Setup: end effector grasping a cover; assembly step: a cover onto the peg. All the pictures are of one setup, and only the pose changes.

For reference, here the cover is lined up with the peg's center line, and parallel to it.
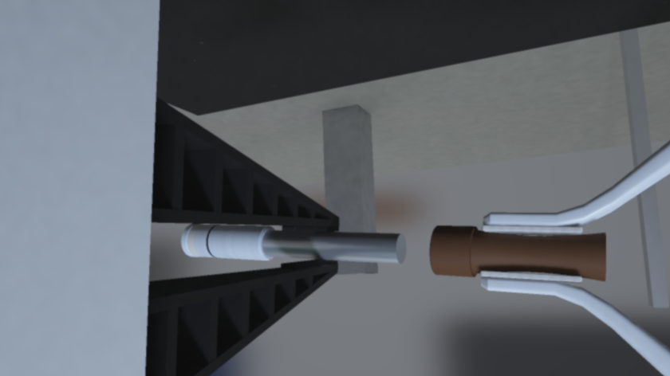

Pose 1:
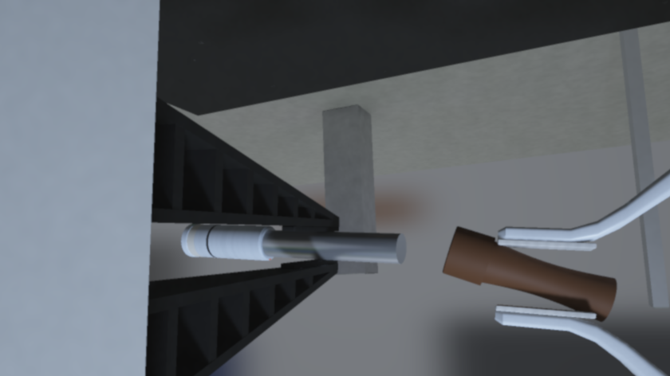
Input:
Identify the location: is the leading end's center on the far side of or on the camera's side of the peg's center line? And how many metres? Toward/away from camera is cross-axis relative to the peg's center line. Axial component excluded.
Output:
far side, 0.0013 m
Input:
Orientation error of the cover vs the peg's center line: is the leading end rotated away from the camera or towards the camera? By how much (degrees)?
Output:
towards, 13°
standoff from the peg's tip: 0.0139 m

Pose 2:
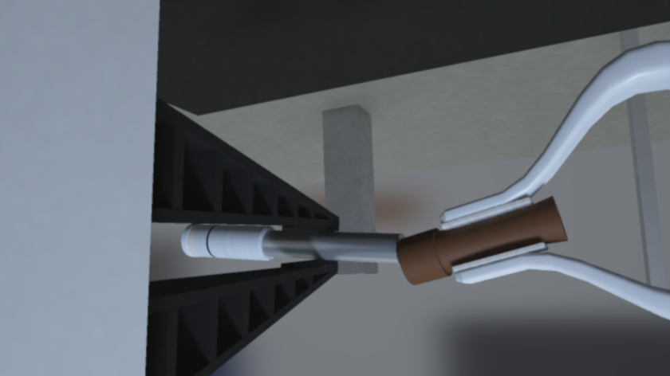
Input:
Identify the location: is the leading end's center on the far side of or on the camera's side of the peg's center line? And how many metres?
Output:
camera's side, 0.0002 m
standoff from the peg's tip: 0.0022 m

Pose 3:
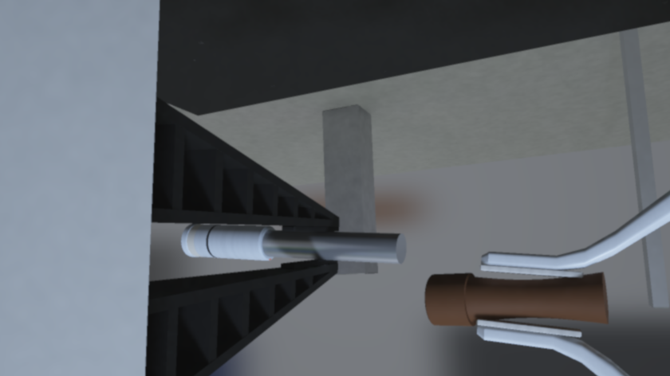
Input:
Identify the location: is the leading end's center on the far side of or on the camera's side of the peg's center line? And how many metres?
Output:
camera's side, 0.0013 m
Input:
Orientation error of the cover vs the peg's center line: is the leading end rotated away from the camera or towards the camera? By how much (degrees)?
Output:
away, 5°
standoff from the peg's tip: 0.0108 m

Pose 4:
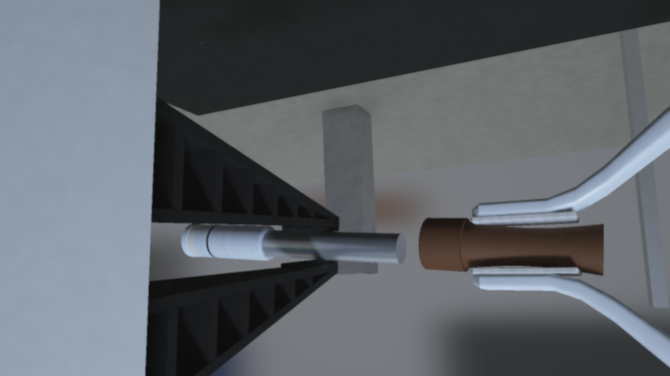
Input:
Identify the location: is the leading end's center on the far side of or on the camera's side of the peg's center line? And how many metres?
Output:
camera's side, 0.0073 m
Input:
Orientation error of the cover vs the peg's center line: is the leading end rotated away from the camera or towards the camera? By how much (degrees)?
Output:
away, 2°
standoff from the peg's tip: 0.0098 m

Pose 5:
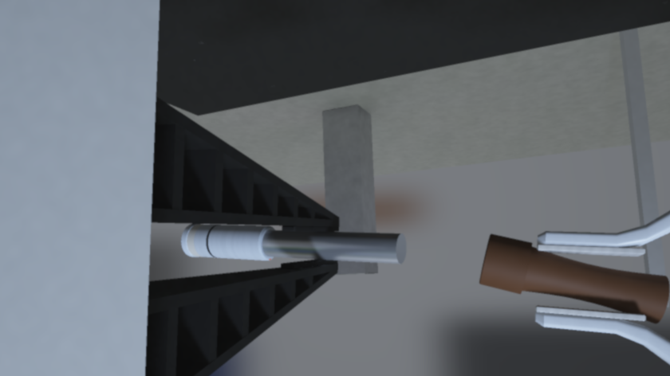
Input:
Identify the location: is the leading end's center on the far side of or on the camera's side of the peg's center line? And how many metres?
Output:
camera's side, 0.0002 m
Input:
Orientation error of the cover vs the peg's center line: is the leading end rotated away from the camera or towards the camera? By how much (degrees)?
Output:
towards, 9°
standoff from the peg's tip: 0.0240 m

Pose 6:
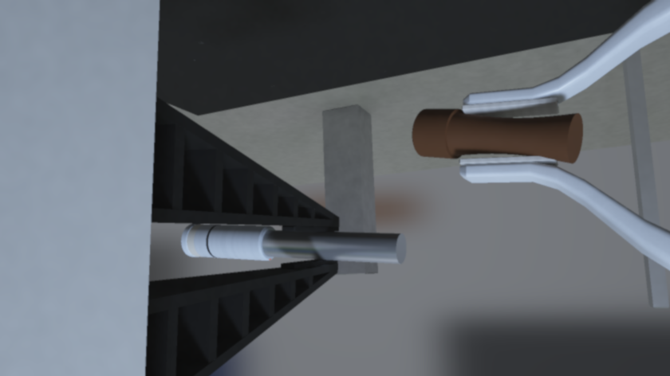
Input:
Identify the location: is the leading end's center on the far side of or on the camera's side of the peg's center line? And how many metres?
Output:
far side, 0.0065 m
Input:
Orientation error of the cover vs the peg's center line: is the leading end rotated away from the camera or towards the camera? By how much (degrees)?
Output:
away, 14°
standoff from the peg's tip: 0.0052 m

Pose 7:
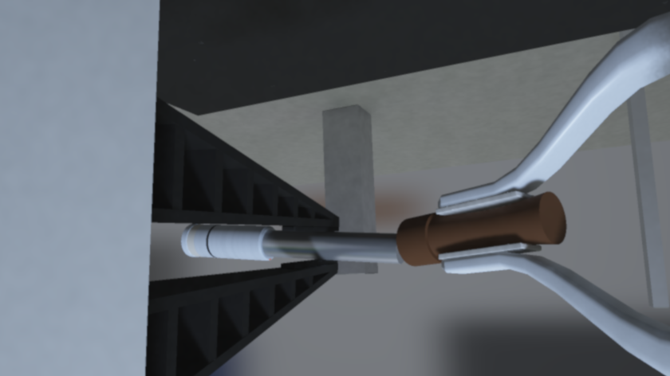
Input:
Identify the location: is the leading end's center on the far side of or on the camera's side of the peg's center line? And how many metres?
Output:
camera's side, 0.0005 m
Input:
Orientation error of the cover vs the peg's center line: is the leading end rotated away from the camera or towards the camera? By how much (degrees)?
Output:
away, 24°
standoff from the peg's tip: 0.0035 m
